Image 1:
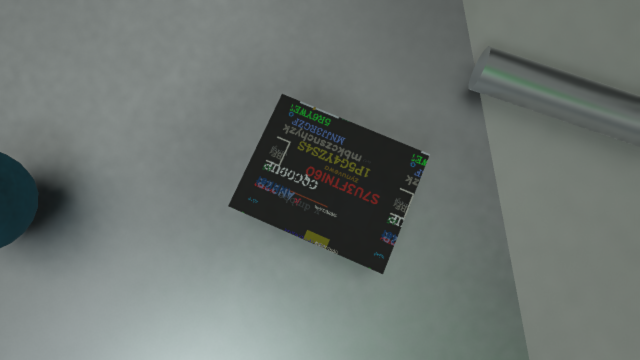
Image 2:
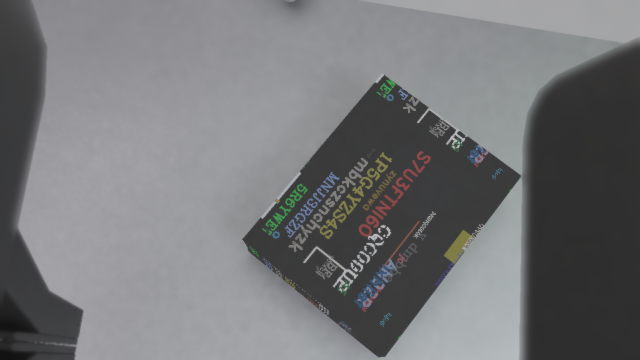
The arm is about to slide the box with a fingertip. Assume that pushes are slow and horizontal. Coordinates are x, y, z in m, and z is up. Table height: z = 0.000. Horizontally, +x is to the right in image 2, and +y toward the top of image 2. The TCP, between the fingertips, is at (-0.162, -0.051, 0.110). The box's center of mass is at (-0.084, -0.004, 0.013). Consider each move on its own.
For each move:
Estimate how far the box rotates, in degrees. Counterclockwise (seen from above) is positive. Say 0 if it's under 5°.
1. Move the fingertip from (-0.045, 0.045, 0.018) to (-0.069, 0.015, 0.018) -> 0
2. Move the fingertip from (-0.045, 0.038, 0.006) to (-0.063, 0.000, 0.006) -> -20
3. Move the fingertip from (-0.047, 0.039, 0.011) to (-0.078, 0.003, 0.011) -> 0
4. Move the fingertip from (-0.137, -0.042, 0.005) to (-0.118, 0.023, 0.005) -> -45
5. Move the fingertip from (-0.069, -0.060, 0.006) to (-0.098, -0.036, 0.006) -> -28
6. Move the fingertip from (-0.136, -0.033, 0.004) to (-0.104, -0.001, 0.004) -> -26
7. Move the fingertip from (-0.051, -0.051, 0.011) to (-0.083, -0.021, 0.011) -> -14
